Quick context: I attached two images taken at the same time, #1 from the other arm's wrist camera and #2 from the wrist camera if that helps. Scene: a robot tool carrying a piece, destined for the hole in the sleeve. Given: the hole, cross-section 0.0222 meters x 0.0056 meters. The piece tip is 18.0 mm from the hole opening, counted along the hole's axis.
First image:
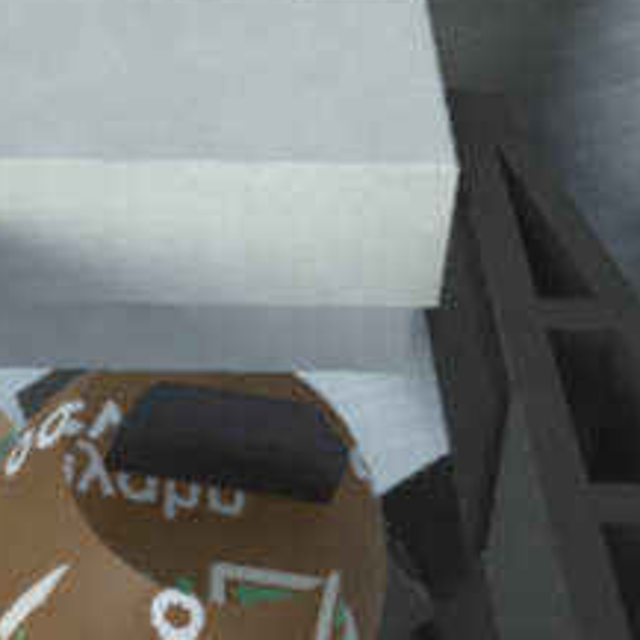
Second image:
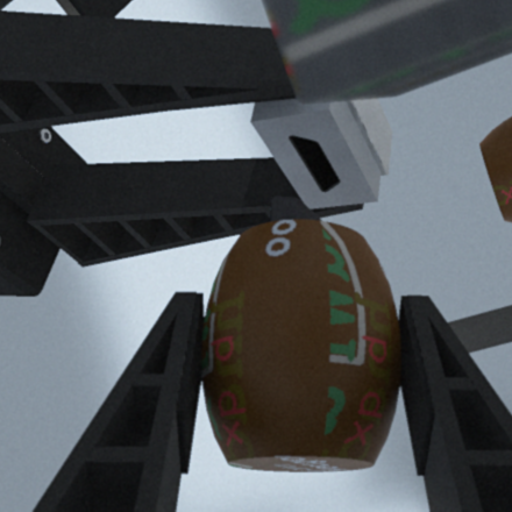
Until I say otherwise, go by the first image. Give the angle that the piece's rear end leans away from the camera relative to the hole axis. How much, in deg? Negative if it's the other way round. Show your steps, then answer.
Tip at x=237, y=413
30 mm back along its center line: x=168, y=588
If it were straight, that would be at x=223, y=610
The difference has a component of 14.8 px away from the camera
At about 8.61 px/mm, that's 14.8 / 8.61 = 1.7 mm
Its rear end leans asin(1.7 / 30) = 3° that way, so its tip points toward the camera
Answer: +3
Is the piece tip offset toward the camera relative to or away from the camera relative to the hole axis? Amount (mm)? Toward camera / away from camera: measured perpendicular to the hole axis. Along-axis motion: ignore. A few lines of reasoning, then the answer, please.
The first image: tip at x=237, y=413, hole at x=180, y=282
The second image: tip at x=302, y=212, hole at x=317, y=164
Let g be the gap along the axis, d the offset away from the first image's camera, and s the offset to the right in the first image
s ≈ 5.6 mm
In the first image it looks 11.5 mm out along the axis: 0.69 g - 0.72 d + 0.02 s = 11.5
In the second image it looks -1.6 mm across the axis (right is positive): 0.86 d - 0.51 s = -1.6
Solving: g = 18.0 mm, d = 1.5 mm
Answer: Away, 1.5 mm
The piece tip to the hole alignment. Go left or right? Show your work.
Tip at x=237, y=413, hole at x=180, y=282
Gap along the axis ≈ 18.0 mm
Pushed straight in, it lands at x=247, y=274
Its miss has a component of 66.2 px right
Scale that way ≈ 11.77 px/mm
Offset = 66.2 / 11.77 = 5.6 mm
Answer: Left
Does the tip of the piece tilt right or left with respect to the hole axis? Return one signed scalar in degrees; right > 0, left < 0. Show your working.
Tip at x=237, y=413
30 mm back along its center line: x=168, y=588
If it were straight, that would be at x=223, y=610
The difference has a component of 56.8 px left
At about 9.95 px/mm, that's 56.8 / 9.95 = 5.7 mm
Its rear end leans asin(5.7 / 30) = 11° that way, so its tip points right
Answer: +11
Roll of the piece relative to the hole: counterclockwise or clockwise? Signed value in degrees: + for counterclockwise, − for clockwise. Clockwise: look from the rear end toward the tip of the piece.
+2
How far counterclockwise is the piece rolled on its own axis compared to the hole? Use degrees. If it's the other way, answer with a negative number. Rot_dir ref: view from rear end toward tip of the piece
+2
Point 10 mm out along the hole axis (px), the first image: x=177, y=362
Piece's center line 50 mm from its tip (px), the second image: x=301, y=444
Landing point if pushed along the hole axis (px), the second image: x=312, y=148
